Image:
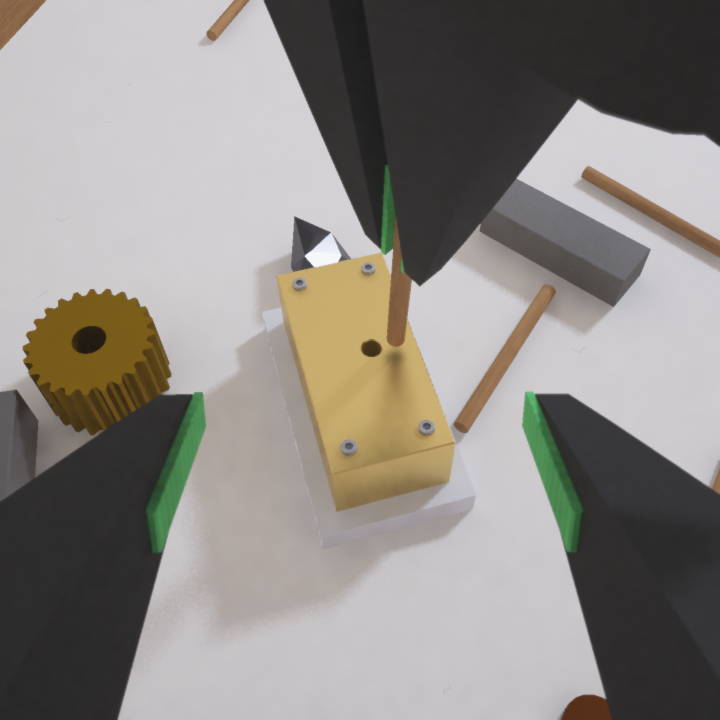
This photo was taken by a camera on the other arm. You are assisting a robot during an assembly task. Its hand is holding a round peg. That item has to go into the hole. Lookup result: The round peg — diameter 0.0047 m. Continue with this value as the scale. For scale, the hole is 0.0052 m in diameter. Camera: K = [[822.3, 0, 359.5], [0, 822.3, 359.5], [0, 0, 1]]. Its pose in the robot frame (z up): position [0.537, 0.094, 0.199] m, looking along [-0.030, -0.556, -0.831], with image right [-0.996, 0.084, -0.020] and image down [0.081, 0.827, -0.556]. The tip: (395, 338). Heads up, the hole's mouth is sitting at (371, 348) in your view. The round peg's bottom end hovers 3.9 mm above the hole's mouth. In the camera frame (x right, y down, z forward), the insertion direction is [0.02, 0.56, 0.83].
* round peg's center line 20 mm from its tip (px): (399, 302)
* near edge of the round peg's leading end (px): (395, 346)
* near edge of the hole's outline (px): (371, 356)
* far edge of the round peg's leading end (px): (395, 330)
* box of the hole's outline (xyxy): [361, 339, 381, 356]
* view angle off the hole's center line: 35 degrees
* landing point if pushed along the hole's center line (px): (395, 347)
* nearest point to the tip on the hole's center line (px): (371, 339)
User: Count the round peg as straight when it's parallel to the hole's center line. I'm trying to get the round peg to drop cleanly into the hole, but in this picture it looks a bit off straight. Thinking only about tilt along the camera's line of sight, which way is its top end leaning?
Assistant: Toward the camera
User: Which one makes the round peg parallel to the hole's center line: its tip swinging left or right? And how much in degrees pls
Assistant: right, 1 degree
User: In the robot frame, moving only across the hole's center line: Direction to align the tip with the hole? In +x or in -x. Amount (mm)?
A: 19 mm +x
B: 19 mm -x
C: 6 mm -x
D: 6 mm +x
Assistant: D
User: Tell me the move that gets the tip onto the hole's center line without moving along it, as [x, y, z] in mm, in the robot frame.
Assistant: [6.2, -0.3, 0.0]
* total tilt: 10 degrees
